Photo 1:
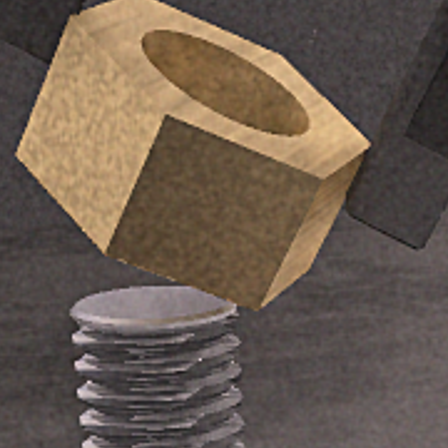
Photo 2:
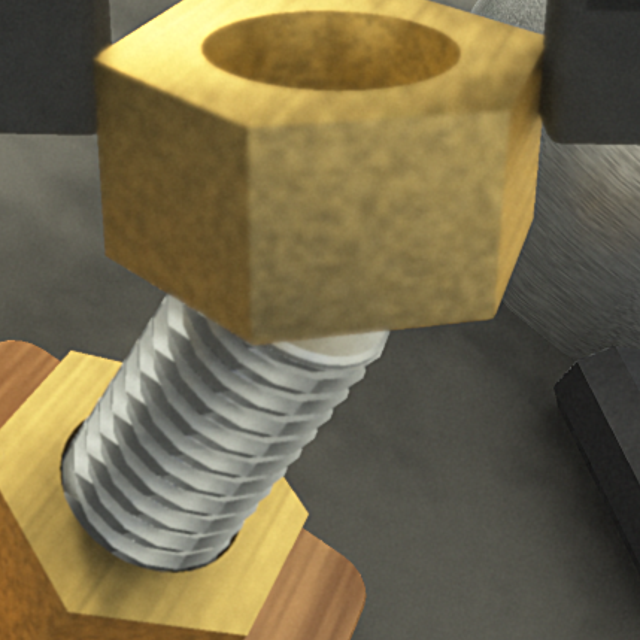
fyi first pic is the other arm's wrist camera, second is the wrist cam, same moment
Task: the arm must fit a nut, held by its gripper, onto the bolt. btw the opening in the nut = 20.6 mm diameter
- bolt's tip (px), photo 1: (153, 301)
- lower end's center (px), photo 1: (166, 216)
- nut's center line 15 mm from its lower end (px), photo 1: (219, 98)
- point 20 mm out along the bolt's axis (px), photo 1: (140, 118)
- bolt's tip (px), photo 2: (303, 278)
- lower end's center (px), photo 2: (328, 239)
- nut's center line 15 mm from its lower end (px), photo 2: (331, 71)
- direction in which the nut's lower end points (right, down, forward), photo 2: [-0.04, 0.91, 0.42]
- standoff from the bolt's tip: 8.7 mm
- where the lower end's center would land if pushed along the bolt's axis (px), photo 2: (281, 305)
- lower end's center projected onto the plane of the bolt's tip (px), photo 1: (171, 292)

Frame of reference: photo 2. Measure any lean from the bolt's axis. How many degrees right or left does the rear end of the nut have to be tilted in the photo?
31° right.

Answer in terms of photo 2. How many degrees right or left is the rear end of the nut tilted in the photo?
31° left.

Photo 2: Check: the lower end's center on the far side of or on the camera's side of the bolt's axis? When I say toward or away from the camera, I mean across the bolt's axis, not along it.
camera's side

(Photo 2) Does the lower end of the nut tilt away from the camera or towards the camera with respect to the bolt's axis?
towards

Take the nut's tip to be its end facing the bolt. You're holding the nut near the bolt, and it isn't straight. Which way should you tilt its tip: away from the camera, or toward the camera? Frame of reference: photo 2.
away
